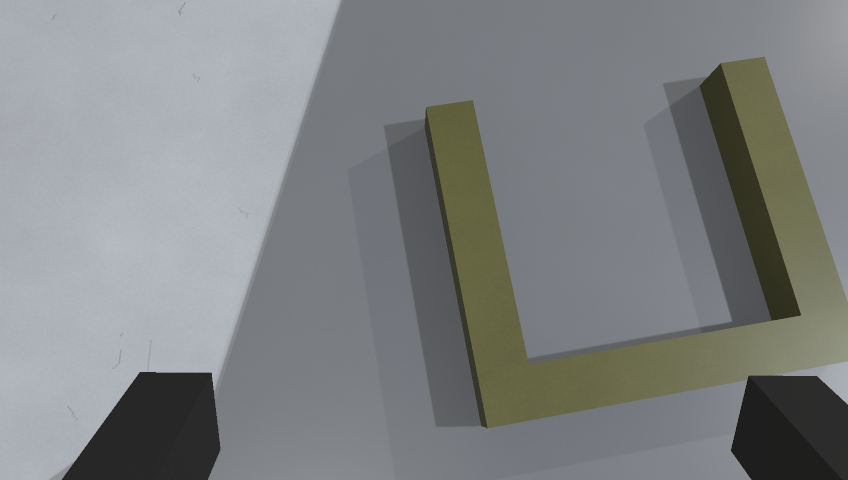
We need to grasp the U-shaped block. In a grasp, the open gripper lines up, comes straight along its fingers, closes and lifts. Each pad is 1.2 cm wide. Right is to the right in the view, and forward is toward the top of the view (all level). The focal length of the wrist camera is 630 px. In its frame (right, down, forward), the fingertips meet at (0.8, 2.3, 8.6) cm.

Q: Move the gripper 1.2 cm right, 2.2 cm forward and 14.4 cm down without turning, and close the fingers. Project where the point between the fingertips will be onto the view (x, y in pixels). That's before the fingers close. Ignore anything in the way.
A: (466, 339)

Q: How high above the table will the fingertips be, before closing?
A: -2.0 cm

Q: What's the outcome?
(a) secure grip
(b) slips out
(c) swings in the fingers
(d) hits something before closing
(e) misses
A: d

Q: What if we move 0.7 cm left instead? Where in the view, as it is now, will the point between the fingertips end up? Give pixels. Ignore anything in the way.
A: (428, 405)

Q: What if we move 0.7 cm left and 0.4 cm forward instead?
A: (425, 377)

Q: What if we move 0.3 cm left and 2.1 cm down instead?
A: (445, 404)

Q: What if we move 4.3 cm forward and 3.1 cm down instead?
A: (457, 182)
